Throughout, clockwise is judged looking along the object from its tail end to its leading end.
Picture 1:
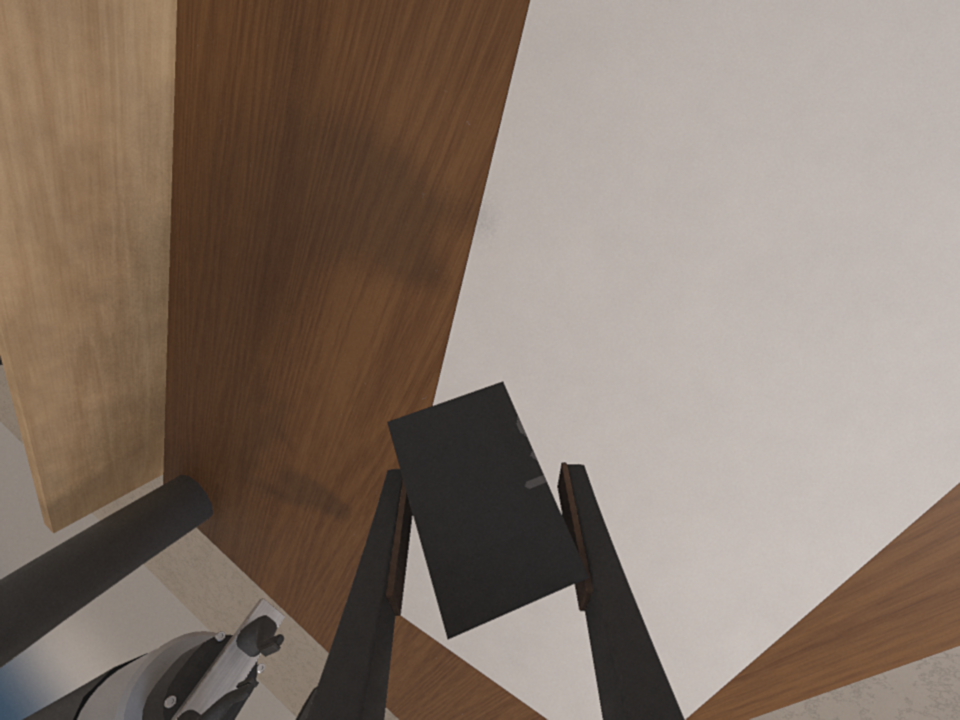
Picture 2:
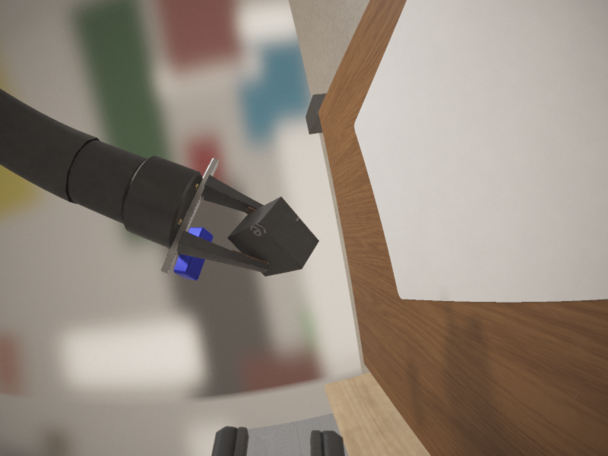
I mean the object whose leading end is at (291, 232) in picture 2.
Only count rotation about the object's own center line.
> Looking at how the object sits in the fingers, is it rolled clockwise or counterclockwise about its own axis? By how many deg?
counterclockwise, 19.1°
